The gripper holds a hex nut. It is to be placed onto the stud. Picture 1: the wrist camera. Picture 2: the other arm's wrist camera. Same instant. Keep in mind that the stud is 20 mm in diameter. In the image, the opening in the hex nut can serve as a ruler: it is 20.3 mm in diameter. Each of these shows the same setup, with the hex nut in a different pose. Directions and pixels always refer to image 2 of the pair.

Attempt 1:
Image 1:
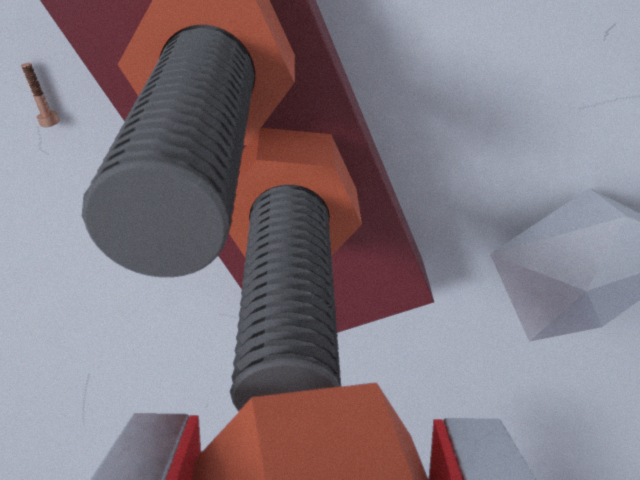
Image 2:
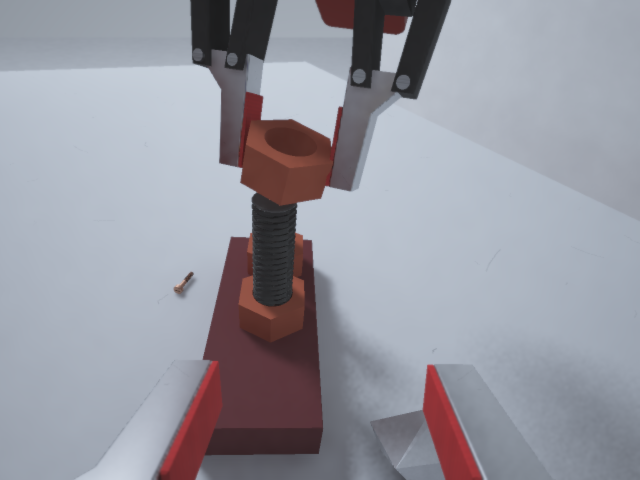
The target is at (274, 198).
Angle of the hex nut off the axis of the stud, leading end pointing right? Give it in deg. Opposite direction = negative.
-9
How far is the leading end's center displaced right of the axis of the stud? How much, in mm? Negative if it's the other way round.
2.9

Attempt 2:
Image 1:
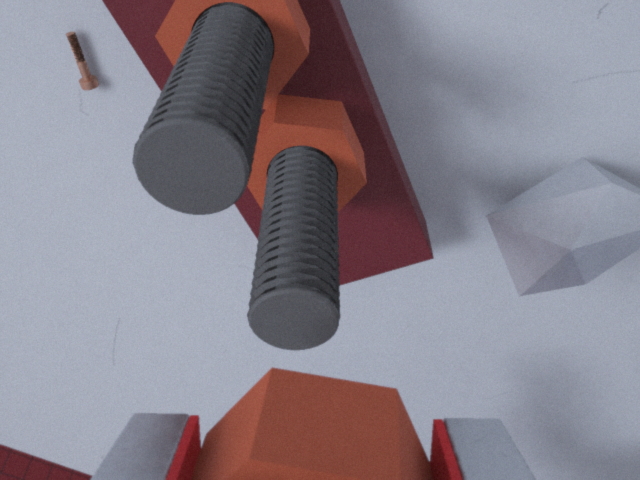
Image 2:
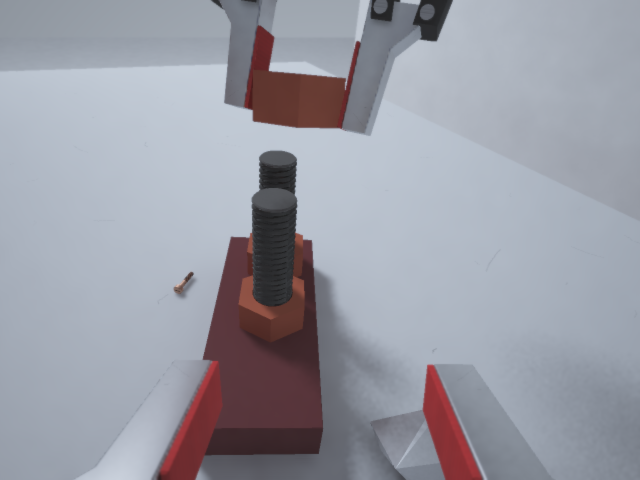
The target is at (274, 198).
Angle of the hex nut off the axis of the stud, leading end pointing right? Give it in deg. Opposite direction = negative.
-1
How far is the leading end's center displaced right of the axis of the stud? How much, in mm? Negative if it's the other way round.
7.7

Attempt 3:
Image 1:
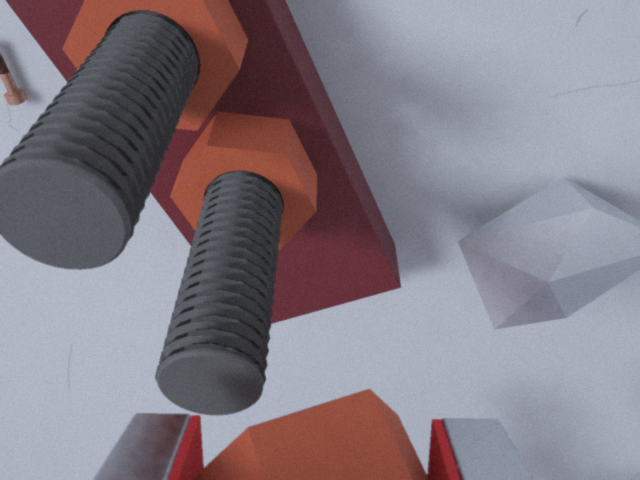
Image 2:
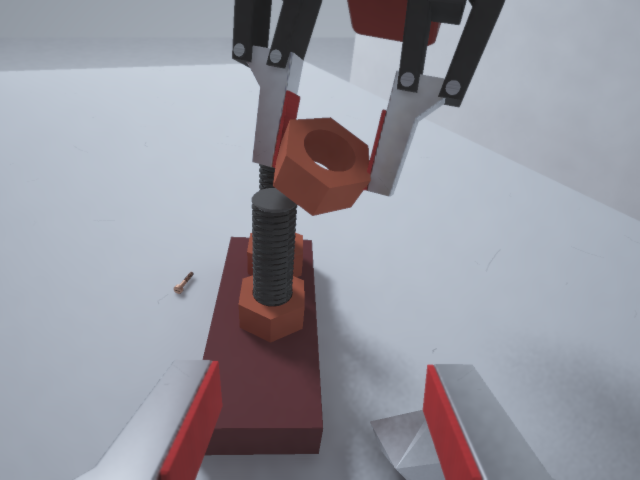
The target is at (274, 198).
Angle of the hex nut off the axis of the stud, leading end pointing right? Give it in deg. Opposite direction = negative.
-16
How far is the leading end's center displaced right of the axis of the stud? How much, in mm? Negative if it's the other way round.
15.6

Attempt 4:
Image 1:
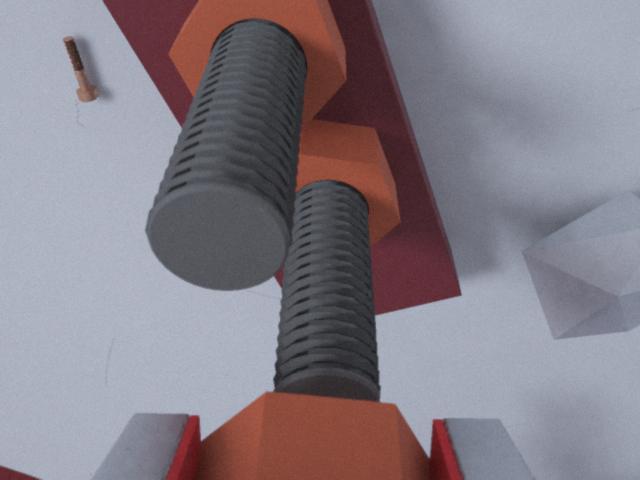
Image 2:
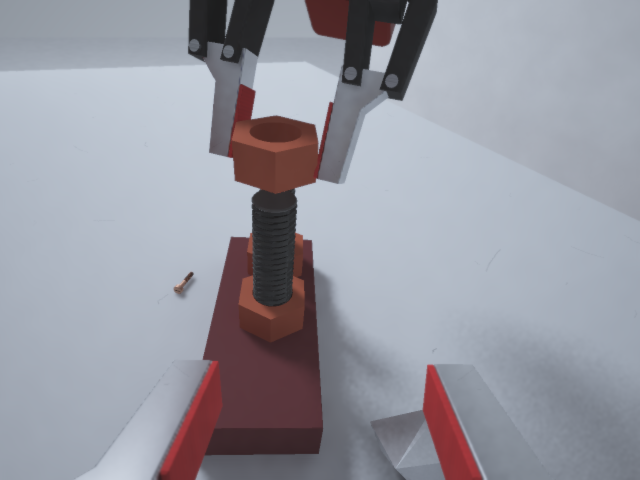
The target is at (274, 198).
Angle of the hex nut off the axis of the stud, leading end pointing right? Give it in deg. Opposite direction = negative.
1
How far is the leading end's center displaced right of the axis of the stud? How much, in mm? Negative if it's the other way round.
0.3

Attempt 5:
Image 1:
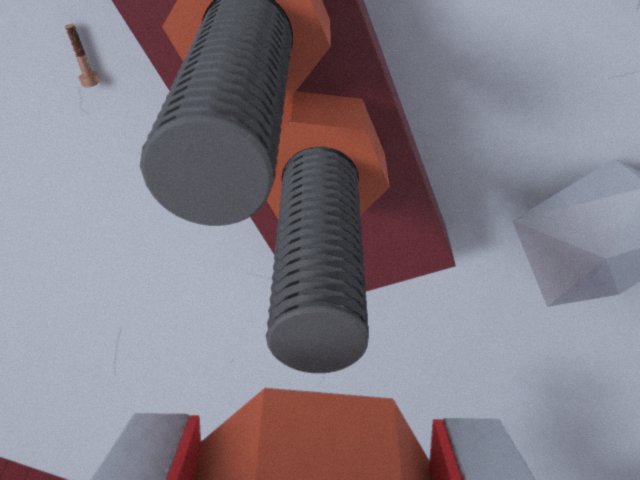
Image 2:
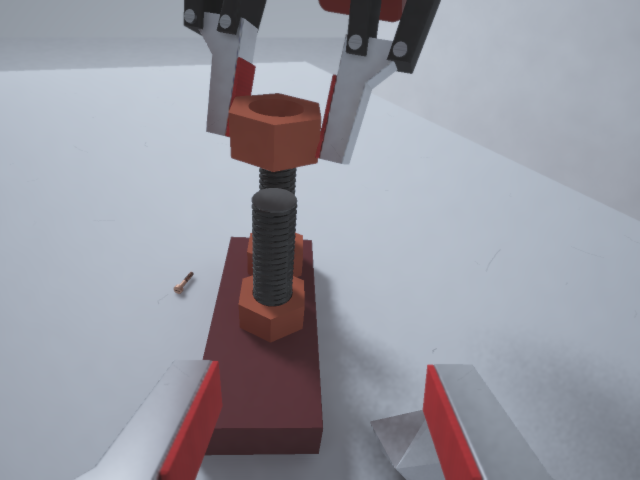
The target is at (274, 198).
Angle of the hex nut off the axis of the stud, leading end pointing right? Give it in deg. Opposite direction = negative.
0
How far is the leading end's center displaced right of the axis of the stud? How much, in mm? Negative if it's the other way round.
0.0
